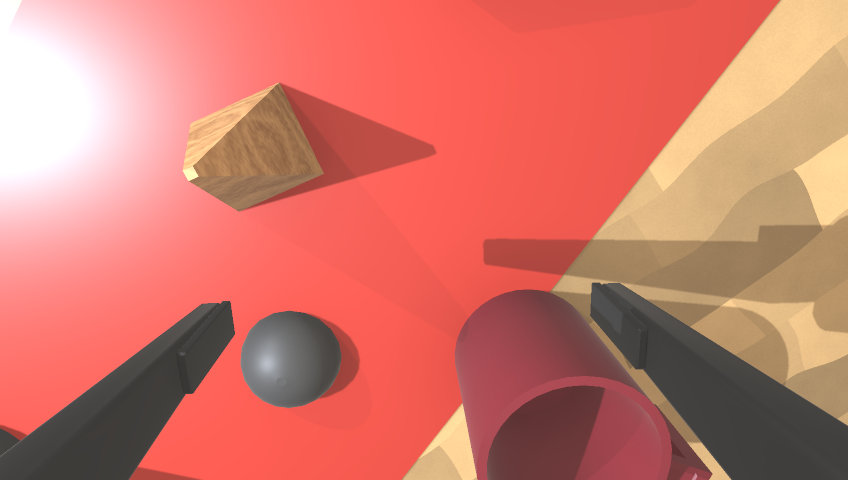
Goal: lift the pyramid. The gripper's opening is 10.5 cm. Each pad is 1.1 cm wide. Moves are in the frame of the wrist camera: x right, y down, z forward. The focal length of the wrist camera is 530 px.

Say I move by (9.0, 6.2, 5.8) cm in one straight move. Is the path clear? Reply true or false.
false
